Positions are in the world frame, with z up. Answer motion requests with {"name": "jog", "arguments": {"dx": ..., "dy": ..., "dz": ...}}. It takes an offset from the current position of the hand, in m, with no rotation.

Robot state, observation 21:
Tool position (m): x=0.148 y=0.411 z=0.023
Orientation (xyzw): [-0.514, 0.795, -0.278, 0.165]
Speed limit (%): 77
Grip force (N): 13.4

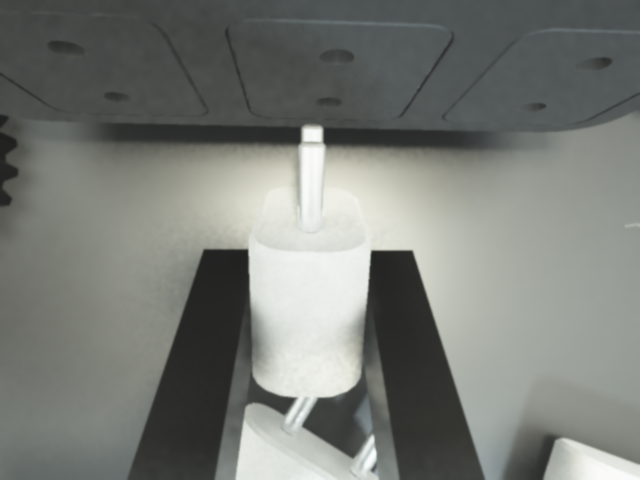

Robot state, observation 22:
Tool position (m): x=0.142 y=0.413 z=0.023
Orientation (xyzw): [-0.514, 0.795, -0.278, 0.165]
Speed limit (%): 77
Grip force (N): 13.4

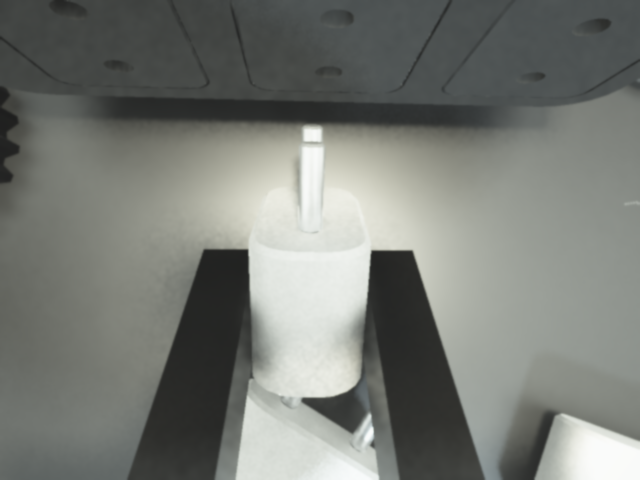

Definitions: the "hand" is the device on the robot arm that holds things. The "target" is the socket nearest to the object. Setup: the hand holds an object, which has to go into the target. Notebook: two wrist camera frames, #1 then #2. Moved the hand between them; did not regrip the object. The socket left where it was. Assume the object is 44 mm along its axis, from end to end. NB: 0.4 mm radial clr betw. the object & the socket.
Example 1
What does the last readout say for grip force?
13.4 N

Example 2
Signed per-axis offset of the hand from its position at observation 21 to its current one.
x=-0.006 y=0.002 z=0.000
